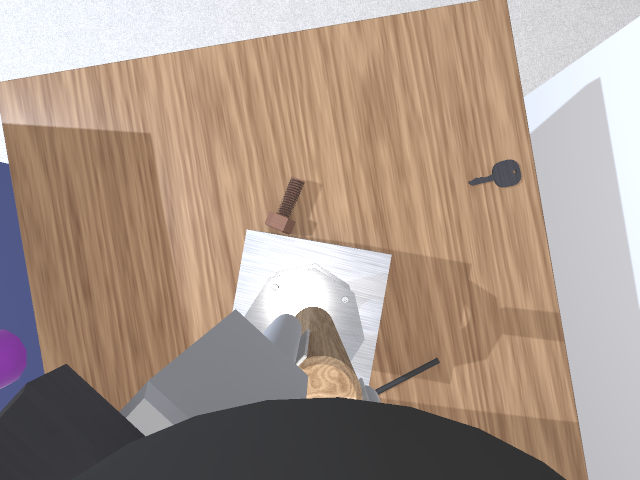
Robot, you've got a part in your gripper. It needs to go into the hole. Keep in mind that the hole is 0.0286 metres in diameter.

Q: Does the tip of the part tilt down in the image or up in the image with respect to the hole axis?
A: down

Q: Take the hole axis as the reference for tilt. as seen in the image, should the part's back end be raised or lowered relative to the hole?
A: it should be lowered.

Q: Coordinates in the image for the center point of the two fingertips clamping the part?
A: (319, 370)

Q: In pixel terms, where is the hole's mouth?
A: (299, 318)

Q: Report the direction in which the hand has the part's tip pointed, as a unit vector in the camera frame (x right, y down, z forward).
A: [-0.04, 0.05, 1.00]

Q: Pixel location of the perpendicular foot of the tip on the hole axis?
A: (297, 328)

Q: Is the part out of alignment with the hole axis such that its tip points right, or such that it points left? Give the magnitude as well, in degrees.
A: left, 2 deg

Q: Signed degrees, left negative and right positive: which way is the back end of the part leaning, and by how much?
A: +2°

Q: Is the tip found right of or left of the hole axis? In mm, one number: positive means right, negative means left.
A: 9.6

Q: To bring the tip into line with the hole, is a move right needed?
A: no

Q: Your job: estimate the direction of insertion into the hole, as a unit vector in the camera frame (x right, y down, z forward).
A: [0.00, 0.00, 1.00]

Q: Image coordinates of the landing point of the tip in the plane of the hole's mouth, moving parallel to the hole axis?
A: (313, 317)

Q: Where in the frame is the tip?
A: (312, 327)

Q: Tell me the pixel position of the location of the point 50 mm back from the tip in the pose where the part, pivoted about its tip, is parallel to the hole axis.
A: (310, 352)

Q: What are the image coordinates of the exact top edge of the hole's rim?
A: (299, 298)

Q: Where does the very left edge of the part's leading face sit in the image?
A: (295, 327)

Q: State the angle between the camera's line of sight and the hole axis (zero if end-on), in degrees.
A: 13 deg

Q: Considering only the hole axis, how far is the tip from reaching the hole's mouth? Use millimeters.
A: Hard to tell when looking along the axis: roughly 7 to 34 mm. A side view would settle it.

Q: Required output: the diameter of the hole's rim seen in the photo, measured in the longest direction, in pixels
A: 41 px

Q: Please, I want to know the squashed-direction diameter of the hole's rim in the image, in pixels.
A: 41 px
